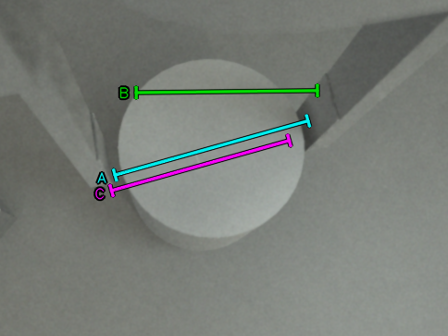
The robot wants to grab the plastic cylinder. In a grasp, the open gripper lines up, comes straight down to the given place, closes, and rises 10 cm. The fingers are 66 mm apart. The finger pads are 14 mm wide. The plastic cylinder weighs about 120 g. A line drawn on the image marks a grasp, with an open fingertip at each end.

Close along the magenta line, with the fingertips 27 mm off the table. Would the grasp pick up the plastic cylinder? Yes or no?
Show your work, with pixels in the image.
Open fingertips: [111, 190] and [289, 140]
Way in: clear.
The fingers overlap it by 24 mm from their tips.
Width at the pads: 56 mm
Once gripped, the pads press on it head-on.
Weight: about 120 g
Center of mass: [204, 165], 1 mm horizontally from the middle of where it's gripped
The pads can hold that.
Answer: Yes
